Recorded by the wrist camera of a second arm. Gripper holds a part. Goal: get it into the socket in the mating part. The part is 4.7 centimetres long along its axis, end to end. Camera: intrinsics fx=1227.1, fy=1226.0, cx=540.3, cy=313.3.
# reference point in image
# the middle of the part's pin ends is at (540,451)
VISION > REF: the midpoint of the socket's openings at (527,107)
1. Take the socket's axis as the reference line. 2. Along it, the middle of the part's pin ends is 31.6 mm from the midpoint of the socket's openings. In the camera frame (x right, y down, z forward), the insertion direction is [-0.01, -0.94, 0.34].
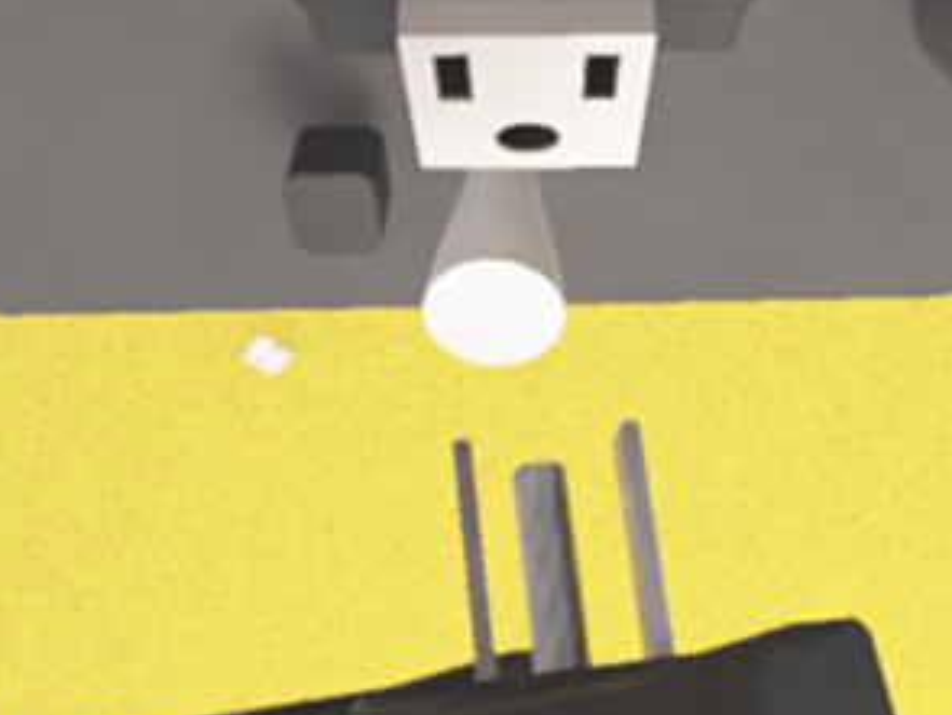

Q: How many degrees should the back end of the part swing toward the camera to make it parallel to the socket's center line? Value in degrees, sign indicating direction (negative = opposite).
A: 1

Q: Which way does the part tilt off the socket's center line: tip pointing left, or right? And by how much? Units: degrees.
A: 6° left

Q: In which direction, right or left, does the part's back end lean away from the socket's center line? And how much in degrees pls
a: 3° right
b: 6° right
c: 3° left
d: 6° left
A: b

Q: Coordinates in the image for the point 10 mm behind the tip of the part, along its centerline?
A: (556,574)

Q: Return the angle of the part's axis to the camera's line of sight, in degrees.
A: 78

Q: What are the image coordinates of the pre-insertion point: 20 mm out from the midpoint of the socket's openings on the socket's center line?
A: (529,317)

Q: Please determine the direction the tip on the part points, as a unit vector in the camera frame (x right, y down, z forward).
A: [-0.13, -0.94, 0.31]

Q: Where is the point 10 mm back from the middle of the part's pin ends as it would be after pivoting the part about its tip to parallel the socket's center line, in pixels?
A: (542,575)

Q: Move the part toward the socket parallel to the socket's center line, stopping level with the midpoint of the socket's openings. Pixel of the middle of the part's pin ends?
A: (536,107)
